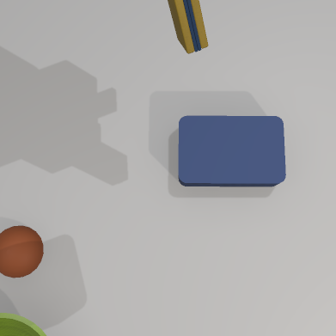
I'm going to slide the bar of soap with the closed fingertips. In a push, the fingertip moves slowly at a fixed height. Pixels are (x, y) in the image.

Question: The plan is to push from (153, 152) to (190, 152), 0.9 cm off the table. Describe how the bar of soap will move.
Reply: It slides along with almost no turn.

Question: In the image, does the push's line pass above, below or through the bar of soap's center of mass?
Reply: Through it
